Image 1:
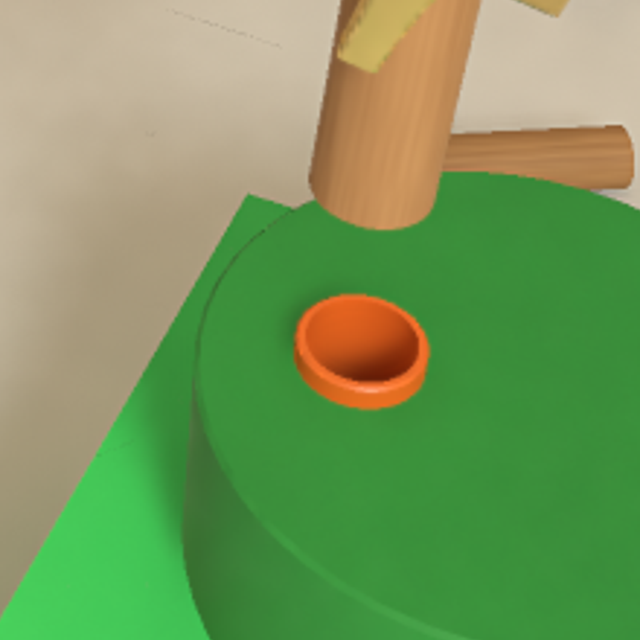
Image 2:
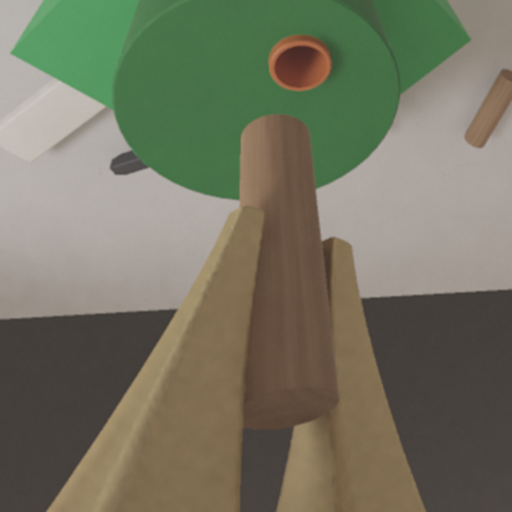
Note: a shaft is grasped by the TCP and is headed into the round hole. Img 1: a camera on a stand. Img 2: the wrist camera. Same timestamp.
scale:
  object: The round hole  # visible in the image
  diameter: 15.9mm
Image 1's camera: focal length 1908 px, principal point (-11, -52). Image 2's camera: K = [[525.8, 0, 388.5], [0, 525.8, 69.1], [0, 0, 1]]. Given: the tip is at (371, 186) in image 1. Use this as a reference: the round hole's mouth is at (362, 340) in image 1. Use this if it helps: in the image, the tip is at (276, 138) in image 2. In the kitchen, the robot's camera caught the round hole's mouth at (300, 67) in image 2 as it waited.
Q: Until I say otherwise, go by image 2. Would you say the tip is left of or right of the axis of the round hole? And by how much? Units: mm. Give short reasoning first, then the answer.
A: Tip at (276, 138), round hole at (300, 67)
Gap along the axis ≈ 38.5 mm
Pushed straight in, it lands at (270, 47)
Its miss has a component of 28.2 px left
Scale that way ≈ 3.44 px/mm
Offset = 28.2 / 3.44 = 8.2 mm
So: 8.2 mm left

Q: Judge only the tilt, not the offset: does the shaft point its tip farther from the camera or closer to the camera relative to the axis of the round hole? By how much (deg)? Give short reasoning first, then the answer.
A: If it were straight, the shaft would be seen about 43° from end-on
It's seen about 46° from end-on
Its back end leans 46 - 43 = 3° farther from the camera, so its tip points closer to the camera
So: 3° closer

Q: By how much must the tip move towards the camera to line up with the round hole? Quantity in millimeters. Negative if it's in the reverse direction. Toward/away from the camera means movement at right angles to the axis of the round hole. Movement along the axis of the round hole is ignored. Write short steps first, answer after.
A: Image 2: tip at (276, 138), round hole at (300, 67)
Image 1: tip at (371, 186), round hole at (362, 340)
Let g be the gap along the axis, d the offset away from image 2's camera, and s the offset to the right in image 2
s ≈ -8.2 mm
In image 2 it looks 15.7 mm out along the axis: 0.59 g + 0.81 d + 0.04 s = 15.7
In image 1 it looks -1.5 mm across the axis (right is positive): 0.8 d - 0.6 s = -1.5
Solving: g = 38.2 mm, d = -8.0 mm
So: -8.0

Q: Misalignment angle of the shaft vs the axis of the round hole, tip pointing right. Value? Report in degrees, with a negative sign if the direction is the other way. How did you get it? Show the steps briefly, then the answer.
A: Tip at (276, 138)
50 mm back along its center line: (285, 364)
If it were straight, that would be at (289, 355)
The difference has a component of 4.6 px left
At about 6.46 px/mm, that's 4.6 / 6.46 = 0.7 mm
Its back end leans asin(0.7 / 50) = 1° that way, so its tip points right
So: 1
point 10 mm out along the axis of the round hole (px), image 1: (369, 289)
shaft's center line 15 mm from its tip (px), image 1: (391, 92)
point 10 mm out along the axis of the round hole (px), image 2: (303, 87)
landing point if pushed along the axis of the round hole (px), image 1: (342, 398)
